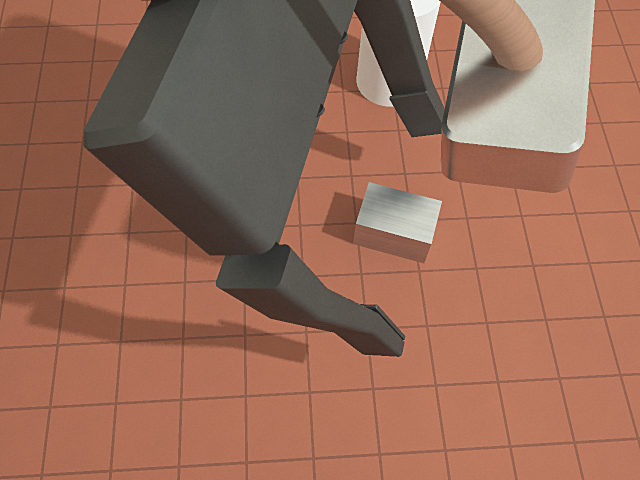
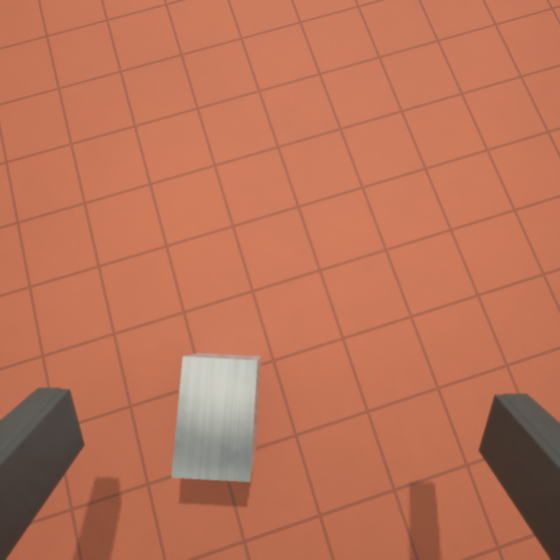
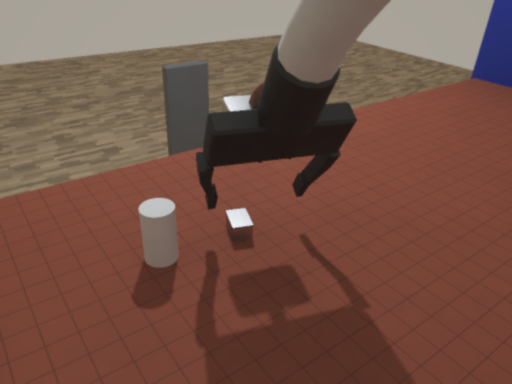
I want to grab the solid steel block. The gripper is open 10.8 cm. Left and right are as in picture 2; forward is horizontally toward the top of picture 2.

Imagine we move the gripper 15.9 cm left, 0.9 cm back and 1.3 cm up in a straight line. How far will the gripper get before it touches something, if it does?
About 4.2 cm
